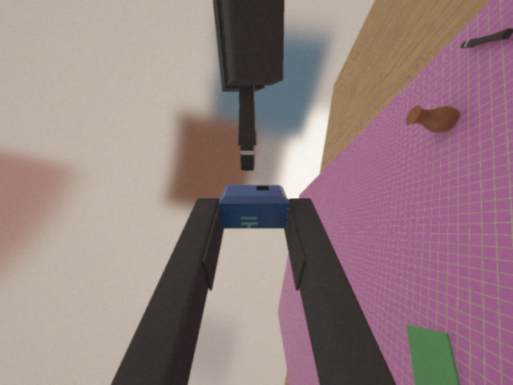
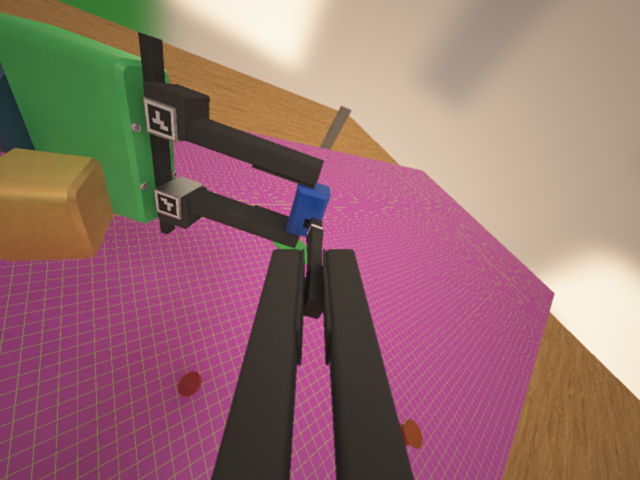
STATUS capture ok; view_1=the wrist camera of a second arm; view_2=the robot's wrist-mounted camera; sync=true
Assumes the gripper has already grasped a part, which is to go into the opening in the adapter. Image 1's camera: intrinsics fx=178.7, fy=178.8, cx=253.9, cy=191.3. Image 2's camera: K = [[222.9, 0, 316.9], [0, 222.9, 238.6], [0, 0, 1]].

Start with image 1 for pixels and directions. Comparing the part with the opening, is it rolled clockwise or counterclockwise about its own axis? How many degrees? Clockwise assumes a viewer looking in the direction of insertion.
Clockwise, 6°

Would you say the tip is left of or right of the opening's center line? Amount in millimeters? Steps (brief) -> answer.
Tip at [248, 169], opening at [262, 188]
Gap along the axis ≈ 9.5 mm
Pushed straight in, it lands at [248, 186]
Its miss has a component of 14.4 px left
Scale that way ≈ 1.96 px/mm
Offset = 14.4 / 1.96 = 7.3 mm
=> Left, 7.3 mm

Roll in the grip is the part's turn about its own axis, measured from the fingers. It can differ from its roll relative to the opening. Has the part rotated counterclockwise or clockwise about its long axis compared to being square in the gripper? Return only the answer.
Clockwise
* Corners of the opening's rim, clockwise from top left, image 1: [256, 185], [268, 185], [269, 190], [256, 190]
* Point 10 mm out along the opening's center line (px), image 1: [263, 168]
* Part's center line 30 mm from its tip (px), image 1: [247, 101]
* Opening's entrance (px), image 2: [308, 224]
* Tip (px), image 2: [314, 222]
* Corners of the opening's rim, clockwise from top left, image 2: [305, 218], [315, 221], [312, 229], [302, 227]
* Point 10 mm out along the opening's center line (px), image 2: [308, 233]
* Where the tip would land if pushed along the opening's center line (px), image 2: [315, 214]

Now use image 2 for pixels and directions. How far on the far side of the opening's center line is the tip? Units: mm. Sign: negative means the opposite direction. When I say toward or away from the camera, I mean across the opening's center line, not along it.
-6.7

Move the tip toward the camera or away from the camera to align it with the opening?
Away
